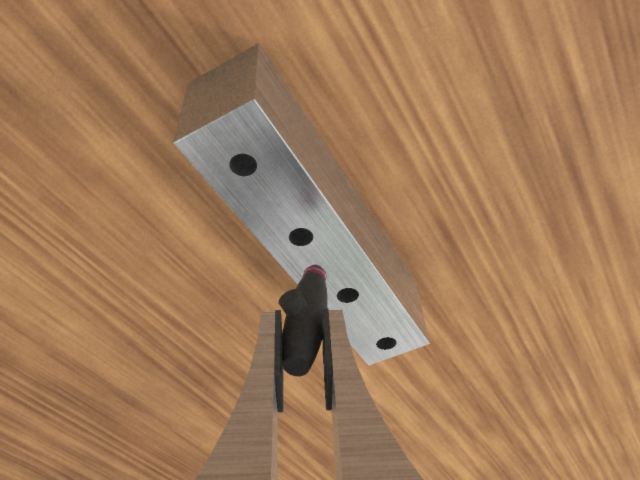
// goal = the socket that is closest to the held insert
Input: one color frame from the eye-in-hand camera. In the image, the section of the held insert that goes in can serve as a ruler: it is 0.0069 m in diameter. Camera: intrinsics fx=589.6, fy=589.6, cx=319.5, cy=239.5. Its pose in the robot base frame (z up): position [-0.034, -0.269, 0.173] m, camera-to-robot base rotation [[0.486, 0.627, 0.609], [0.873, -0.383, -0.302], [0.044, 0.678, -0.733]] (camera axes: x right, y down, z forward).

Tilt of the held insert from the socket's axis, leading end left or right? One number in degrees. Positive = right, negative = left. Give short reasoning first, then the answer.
Leading end at (315, 270)
30 mm back along its center line: (302, 337)
If it were straight, that would be at (320, 352)
The difference has a component of 17.4 px left
At about 3.86 px/mm, that's 17.4 / 3.86 = 4.5 mm
Its rear end leans asin(4.5 / 30) = 9° that way, so its leading end points right
Final answer: 9
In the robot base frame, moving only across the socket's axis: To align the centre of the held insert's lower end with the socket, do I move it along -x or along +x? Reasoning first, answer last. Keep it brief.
Move right ≈ -4.1 mm, along [0.47, 0.88, 0.00]
Move farther from the camera ≈ -0.1 mm, along [0.88, -0.47, 0.00]
x: -4.1 × 0.47 + -0.1 × 0.88 = -2.0 mm
Final answer: -x
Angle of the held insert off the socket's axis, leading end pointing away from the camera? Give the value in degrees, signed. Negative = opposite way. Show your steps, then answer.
Leading end at (315, 270)
30 mm back along its center line: (302, 337)
If it were straight, that would be at (320, 352)
The difference has a component of 13.2 px closer to the camera
At about 2.36 px/mm, that's 13.2 / 2.36 = 5.6 mm
Its rear end leans asin(5.6 / 30) = 11° that way, so its leading end points farther from the camera
Final answer: 11
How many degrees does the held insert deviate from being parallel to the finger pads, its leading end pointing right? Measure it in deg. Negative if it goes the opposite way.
9
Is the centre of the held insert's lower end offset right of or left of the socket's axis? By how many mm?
Right, 4.1 mm
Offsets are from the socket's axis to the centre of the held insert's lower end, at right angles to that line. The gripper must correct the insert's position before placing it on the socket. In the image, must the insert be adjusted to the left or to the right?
To the left
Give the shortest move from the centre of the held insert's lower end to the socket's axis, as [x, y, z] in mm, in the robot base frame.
[-2.0, -3.6, 0.0]
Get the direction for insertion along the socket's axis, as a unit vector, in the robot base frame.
[0.00, 0.00, -1.00]
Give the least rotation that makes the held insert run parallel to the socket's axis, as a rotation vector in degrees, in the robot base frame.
[-3, 14, 0]
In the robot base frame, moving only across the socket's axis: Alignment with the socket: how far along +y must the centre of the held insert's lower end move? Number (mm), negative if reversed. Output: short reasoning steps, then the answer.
Move right ≈ -4.1 mm, along [0.47, 0.88, 0.00]
Move farther from the camera ≈ -0.1 mm, along [0.88, -0.47, 0.00]
y: -4.1 × 0.88 + -0.1 × -0.47 = -3.6 mm
Final answer: -3.6
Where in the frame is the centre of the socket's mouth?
(301, 237)
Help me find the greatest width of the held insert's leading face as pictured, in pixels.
15 px
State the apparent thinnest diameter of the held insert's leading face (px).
13 px
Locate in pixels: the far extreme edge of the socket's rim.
(301, 246)
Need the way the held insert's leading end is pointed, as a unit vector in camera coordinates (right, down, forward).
[0.11, -0.53, 0.84]
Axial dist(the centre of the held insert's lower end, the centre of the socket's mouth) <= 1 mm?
No
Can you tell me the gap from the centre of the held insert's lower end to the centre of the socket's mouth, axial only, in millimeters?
15.2 mm
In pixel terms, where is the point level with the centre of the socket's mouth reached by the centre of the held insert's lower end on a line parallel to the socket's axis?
(313, 236)
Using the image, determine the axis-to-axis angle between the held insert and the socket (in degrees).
14°
